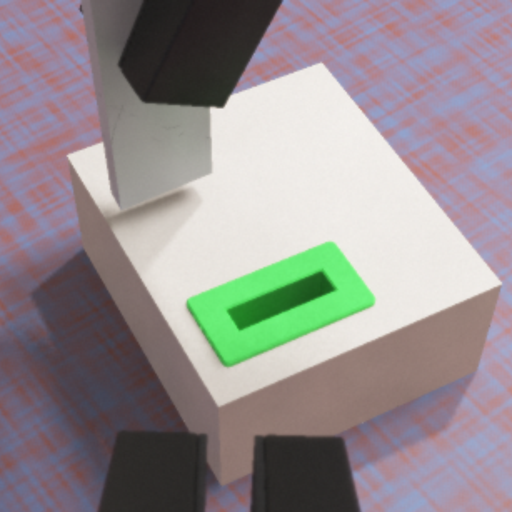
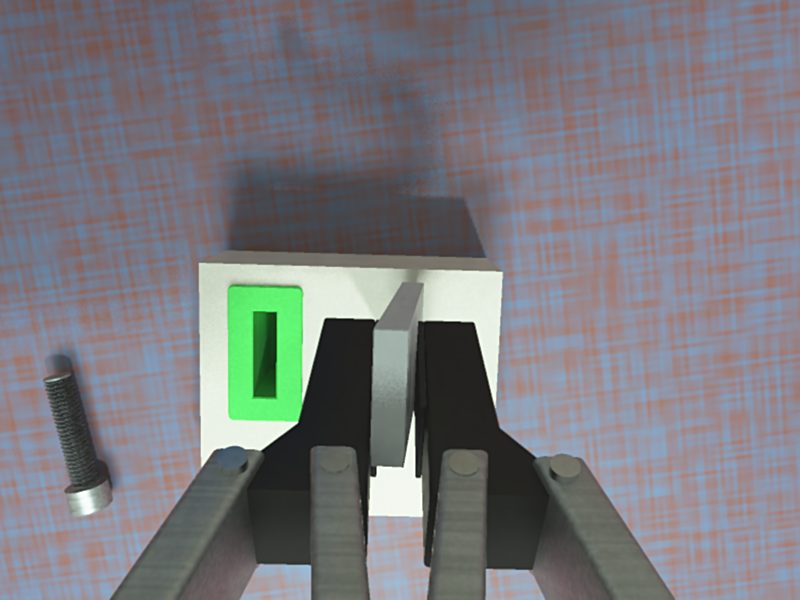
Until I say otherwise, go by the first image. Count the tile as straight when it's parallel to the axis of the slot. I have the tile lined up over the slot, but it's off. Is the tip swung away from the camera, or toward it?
Away from the camera.

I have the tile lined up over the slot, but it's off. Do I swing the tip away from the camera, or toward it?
Toward the camera.

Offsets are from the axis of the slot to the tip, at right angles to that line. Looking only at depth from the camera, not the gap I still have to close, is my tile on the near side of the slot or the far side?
It's on the far side.

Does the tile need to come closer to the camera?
Yes.

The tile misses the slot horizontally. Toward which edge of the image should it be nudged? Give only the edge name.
right

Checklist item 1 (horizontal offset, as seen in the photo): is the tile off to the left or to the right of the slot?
Left
